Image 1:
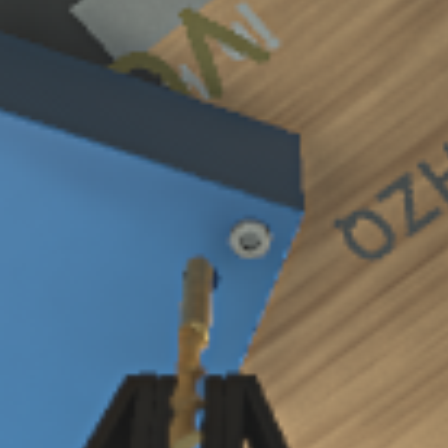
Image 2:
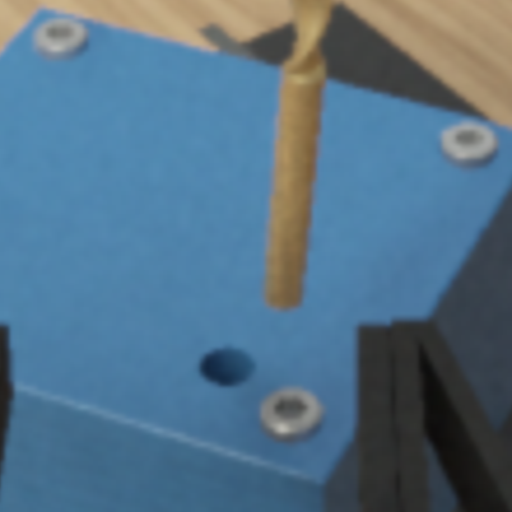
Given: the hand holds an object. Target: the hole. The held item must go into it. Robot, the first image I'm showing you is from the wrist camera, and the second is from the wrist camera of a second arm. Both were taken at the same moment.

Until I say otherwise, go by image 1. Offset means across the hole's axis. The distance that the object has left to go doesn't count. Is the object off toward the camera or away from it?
toward
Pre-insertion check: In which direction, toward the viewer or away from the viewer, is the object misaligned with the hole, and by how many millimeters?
Toward the viewer, 5.0 mm
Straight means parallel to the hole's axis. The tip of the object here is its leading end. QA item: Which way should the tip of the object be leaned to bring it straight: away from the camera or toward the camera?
The tip should be leaned 5° toward the camera.
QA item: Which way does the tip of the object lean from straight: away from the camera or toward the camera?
The tip leans 5° away from the camera.
